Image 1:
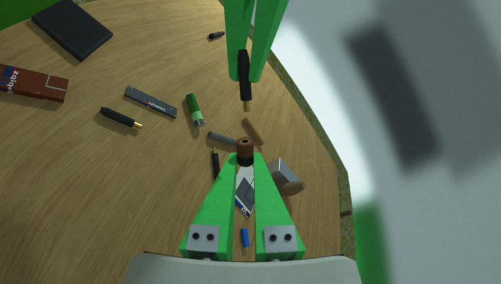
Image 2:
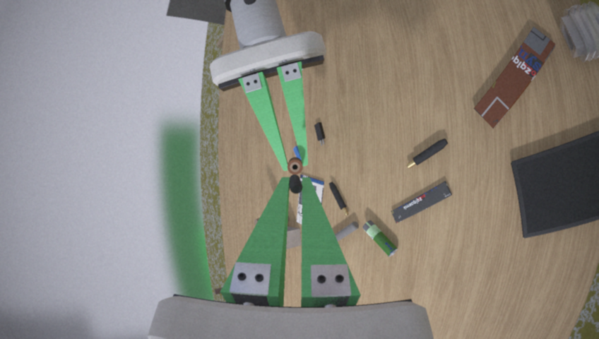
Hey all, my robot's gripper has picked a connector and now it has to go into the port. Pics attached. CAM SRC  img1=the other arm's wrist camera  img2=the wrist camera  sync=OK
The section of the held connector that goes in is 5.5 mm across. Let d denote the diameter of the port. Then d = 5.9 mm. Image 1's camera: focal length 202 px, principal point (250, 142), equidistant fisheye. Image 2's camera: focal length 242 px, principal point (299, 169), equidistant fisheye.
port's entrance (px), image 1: (245, 141)
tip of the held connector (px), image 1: (247, 111)
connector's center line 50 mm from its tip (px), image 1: (242, 51)
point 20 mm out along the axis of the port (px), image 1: (244, 120)
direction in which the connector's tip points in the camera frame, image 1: [0.06, 0.85, 0.53]
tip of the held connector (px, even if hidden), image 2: (294, 177)
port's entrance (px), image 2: (295, 167)
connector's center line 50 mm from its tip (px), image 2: (296, 188)
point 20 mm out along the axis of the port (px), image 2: (294, 170)
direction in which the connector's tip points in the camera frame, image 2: [-0.05, -0.12, 0.99]
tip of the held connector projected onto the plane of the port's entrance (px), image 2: (294, 172)
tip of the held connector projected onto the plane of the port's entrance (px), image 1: (247, 138)

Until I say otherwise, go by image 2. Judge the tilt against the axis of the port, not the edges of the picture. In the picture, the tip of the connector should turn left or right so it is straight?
right

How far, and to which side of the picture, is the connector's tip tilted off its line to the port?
3° to the left

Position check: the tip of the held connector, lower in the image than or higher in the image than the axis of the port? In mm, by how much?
lower, 5.8 mm

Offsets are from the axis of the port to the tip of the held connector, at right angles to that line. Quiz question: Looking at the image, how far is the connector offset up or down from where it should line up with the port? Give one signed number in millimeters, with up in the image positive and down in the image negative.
-5.8 mm

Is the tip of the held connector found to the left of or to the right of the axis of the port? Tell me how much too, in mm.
left, 0.4 mm

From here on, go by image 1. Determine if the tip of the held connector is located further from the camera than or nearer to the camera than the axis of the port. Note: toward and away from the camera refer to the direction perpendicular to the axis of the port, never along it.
further
